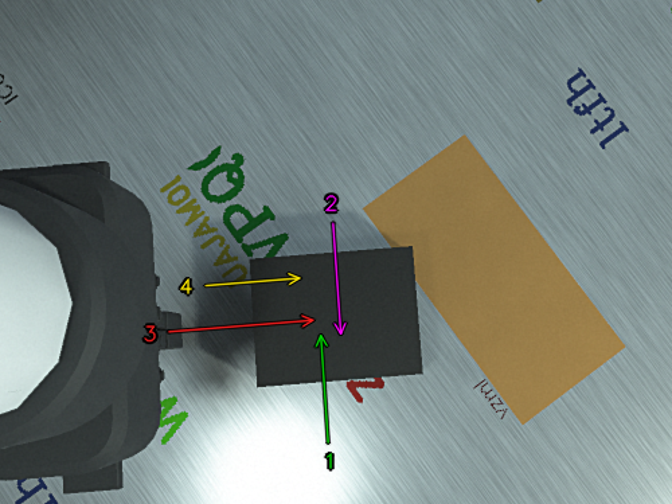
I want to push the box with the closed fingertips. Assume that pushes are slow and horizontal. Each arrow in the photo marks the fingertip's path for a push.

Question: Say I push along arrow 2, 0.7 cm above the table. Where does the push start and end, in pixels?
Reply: From (333, 223) to (340, 333)

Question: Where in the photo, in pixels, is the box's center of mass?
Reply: (338, 317)

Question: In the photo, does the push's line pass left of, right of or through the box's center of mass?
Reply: Through it

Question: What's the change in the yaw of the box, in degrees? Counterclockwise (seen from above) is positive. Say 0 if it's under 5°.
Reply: 0
